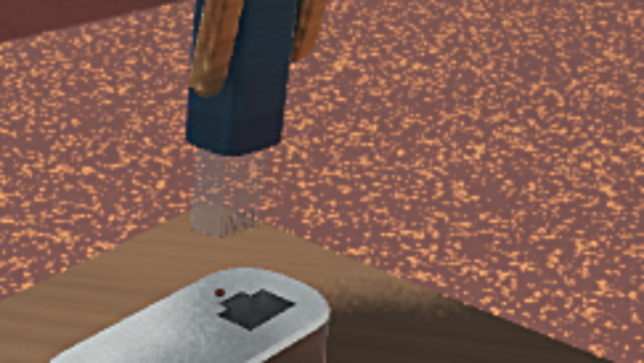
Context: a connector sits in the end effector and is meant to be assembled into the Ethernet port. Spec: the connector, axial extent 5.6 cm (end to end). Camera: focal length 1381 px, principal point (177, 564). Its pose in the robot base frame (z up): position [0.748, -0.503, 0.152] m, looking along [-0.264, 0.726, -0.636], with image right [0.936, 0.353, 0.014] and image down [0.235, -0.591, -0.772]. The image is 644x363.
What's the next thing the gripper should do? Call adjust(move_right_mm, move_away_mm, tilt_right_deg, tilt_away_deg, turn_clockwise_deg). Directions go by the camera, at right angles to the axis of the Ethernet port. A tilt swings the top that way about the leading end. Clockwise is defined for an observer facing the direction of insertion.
adjust(6.2, -12.5, -3, -7, 0)
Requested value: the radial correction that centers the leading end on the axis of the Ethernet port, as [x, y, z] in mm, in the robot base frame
[9.7, -10.1, 0.0]
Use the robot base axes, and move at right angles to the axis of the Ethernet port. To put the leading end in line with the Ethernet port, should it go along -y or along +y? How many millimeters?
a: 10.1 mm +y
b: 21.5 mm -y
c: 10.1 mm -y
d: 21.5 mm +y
c
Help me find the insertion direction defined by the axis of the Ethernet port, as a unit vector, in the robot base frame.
[0.00, 0.00, -1.00]
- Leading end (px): (225, 227)
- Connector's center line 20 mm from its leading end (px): (235, 114)
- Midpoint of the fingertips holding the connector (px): (251, 73)
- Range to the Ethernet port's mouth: 24.7 cm
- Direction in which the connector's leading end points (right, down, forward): [-0.07, 0.84, 0.54]
